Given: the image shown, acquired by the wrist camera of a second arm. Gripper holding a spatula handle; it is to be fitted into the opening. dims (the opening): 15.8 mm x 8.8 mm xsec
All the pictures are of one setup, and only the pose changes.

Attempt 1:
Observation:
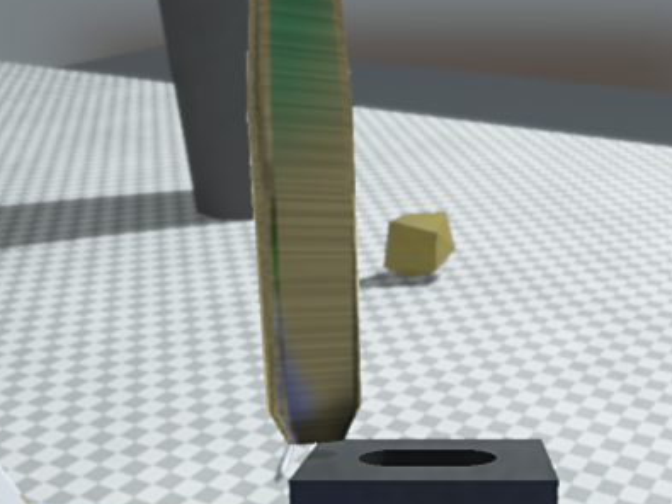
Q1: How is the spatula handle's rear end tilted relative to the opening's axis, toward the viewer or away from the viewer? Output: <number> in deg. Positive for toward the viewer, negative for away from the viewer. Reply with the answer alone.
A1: 0
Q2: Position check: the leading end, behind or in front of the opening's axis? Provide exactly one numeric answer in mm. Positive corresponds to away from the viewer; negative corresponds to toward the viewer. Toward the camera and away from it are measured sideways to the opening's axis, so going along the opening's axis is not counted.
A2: 3

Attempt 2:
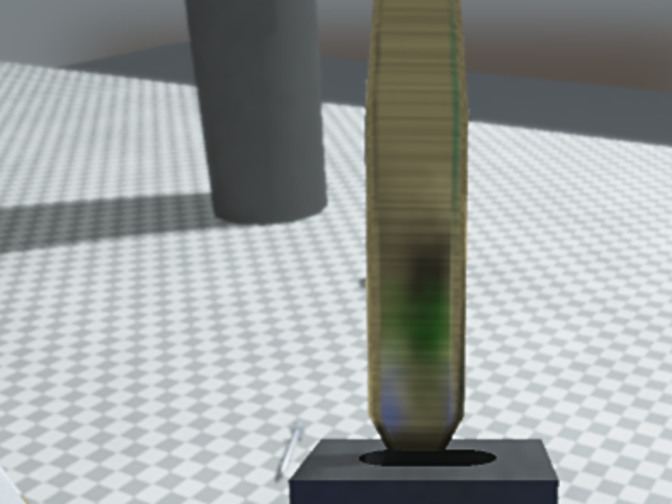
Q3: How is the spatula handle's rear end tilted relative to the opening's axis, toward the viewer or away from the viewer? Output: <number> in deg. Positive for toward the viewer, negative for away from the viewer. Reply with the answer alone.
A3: -4
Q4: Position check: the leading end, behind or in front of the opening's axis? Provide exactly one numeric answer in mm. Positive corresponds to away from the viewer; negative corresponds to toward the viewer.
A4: 1

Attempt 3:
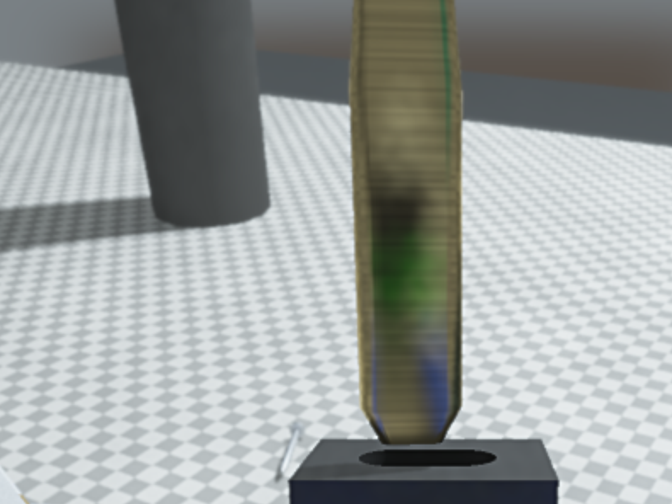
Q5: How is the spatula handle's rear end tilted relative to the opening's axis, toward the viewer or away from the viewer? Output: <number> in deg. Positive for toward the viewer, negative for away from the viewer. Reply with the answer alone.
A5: 0
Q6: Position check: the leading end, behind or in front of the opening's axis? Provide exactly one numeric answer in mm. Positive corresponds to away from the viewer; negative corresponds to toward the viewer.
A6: -3

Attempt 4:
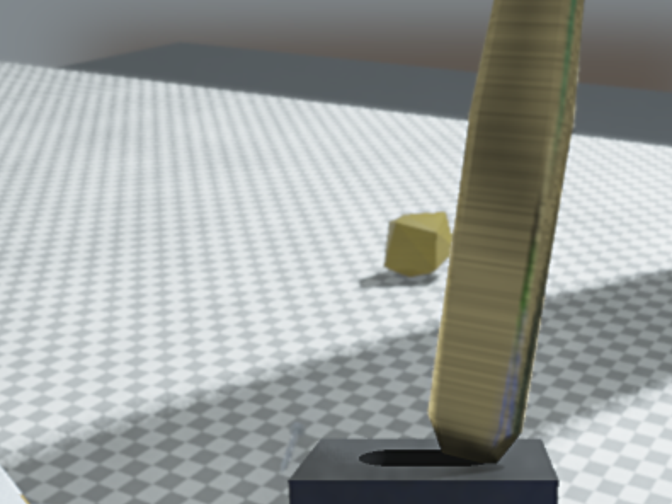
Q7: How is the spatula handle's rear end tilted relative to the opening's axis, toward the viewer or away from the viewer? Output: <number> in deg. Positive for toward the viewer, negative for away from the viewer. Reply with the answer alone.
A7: -1
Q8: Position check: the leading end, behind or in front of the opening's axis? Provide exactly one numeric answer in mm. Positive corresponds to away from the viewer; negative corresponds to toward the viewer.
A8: -3

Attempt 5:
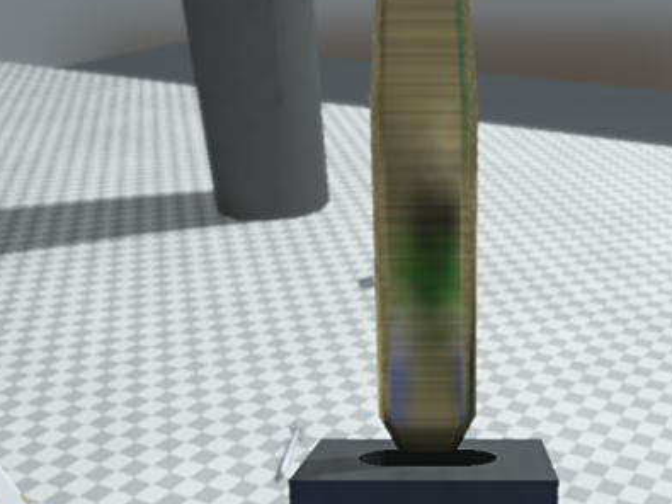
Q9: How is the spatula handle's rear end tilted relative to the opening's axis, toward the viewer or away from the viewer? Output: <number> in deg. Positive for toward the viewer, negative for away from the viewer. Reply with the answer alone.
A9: 0
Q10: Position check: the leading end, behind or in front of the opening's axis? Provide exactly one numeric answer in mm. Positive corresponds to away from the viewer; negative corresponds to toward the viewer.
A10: 0

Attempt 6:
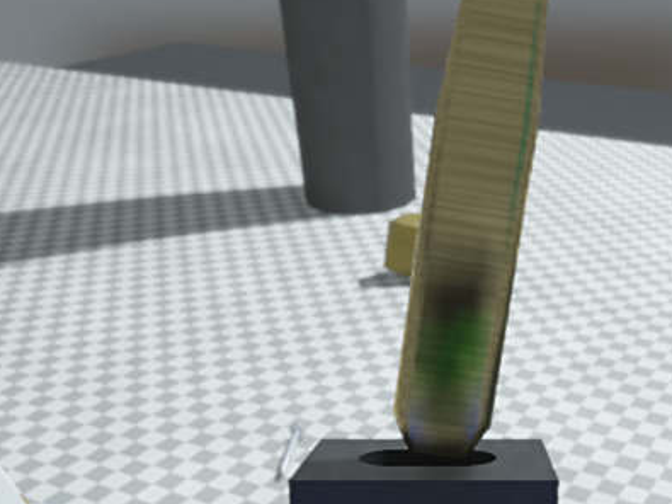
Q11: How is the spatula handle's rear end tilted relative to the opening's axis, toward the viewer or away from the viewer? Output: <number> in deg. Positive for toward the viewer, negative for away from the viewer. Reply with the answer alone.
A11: -7
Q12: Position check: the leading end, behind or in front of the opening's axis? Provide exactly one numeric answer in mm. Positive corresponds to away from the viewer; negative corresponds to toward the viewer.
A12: -1

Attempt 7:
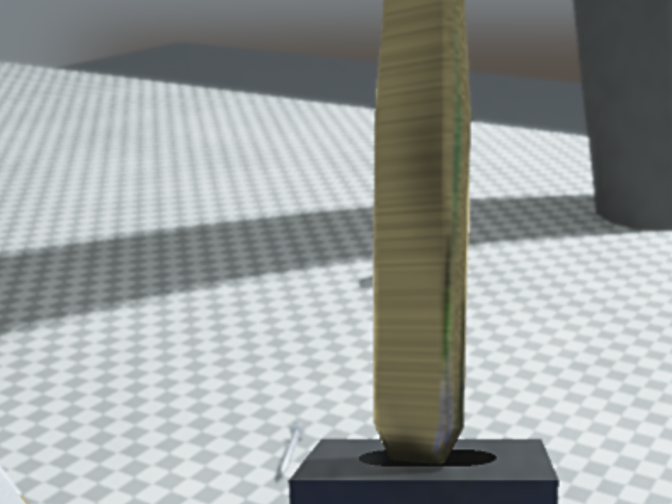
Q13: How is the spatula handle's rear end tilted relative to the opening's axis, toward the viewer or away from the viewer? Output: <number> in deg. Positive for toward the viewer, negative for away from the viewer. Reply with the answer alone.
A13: -6
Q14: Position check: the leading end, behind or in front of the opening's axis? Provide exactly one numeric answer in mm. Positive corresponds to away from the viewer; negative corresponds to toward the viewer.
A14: -3

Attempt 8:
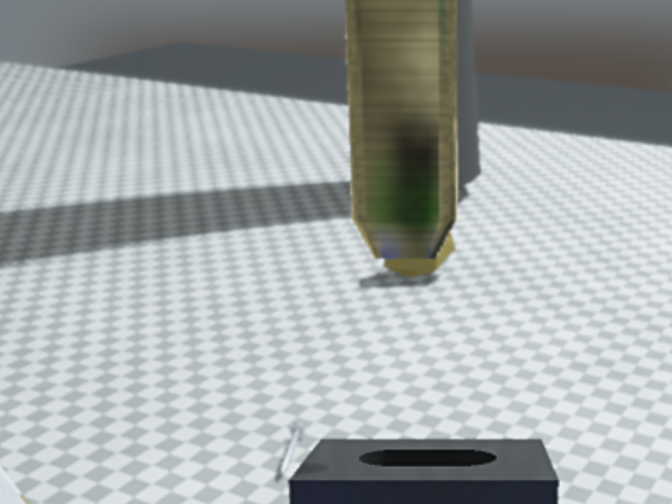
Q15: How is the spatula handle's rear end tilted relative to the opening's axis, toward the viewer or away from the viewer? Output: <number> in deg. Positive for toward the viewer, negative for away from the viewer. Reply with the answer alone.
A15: 0
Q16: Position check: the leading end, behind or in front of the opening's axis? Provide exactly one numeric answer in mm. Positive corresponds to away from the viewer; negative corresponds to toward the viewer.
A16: 0
